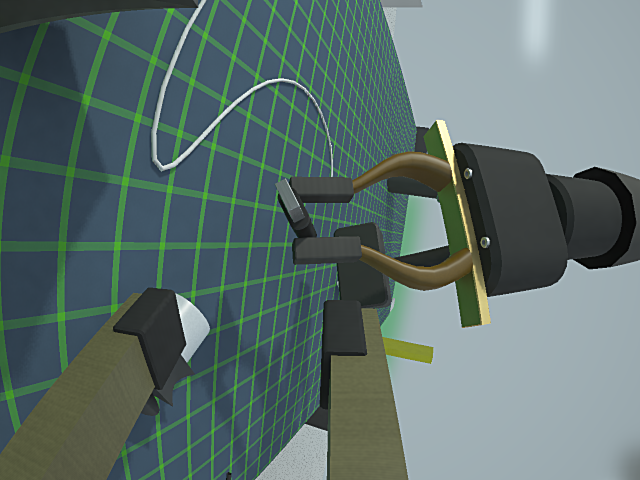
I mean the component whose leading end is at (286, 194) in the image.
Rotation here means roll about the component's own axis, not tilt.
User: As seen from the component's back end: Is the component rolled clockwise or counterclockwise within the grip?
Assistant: Clockwise

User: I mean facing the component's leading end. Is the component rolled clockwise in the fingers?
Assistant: No

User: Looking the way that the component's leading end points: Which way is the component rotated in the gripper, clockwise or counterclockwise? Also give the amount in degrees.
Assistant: Clockwise, 21 degrees

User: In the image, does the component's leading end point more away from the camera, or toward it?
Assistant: Toward

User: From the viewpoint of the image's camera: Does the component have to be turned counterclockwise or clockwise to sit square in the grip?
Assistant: Clockwise
